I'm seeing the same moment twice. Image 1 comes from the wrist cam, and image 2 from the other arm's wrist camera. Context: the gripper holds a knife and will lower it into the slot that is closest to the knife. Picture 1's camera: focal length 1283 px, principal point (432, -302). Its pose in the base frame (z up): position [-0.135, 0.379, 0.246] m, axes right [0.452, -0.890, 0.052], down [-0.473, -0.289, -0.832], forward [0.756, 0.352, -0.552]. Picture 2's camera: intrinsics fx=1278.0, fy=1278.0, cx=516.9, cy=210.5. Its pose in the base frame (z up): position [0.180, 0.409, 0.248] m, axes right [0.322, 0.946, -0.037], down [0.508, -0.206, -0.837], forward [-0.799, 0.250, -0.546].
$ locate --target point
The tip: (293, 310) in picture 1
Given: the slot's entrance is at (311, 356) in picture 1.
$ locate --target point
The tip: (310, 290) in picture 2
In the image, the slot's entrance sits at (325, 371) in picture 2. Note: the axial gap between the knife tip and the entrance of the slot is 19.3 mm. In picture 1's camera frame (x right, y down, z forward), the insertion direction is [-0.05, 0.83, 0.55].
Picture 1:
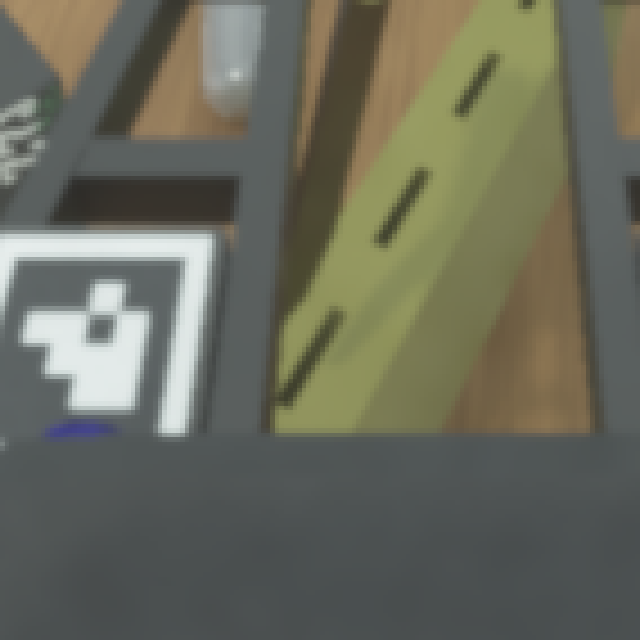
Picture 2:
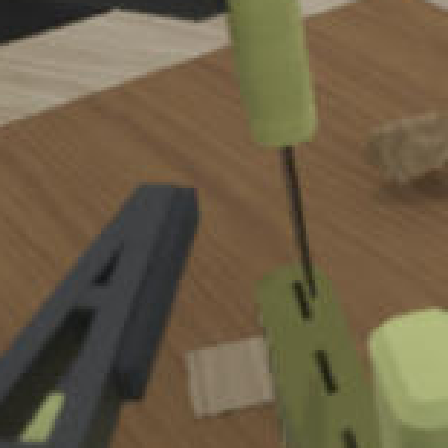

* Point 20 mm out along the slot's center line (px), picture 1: (311, 276)
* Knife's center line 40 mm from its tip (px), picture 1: (351, 64)
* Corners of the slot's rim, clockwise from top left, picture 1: (332, 306), (347, 314), (289, 410), (273, 401)
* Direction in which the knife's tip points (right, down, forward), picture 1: [-0.22, 0.92, 0.32]
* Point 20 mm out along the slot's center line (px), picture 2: (314, 300)
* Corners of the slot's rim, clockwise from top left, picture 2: (312, 351), (324, 348), (339, 392), (327, 395)
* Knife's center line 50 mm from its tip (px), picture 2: (282, 133)
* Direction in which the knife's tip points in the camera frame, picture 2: [-0.02, 0.65, 0.76]
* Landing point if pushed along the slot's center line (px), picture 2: (320, 357)
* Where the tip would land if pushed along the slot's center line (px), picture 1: (294, 387)
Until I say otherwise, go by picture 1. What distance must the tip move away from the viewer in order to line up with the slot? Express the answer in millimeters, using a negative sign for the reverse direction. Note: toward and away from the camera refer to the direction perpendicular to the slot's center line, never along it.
4.4
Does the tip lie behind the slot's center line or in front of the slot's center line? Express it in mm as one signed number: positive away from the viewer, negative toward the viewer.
-4.4
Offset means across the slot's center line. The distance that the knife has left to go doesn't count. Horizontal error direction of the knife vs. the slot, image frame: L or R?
L
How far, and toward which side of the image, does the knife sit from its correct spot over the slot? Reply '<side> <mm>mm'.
left 2.5mm
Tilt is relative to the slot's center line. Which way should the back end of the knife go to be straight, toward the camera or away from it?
Toward the camera, by 13°.
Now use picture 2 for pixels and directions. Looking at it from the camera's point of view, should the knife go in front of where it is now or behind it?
front
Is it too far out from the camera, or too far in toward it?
Too far out from the camera, 5.0 mm.
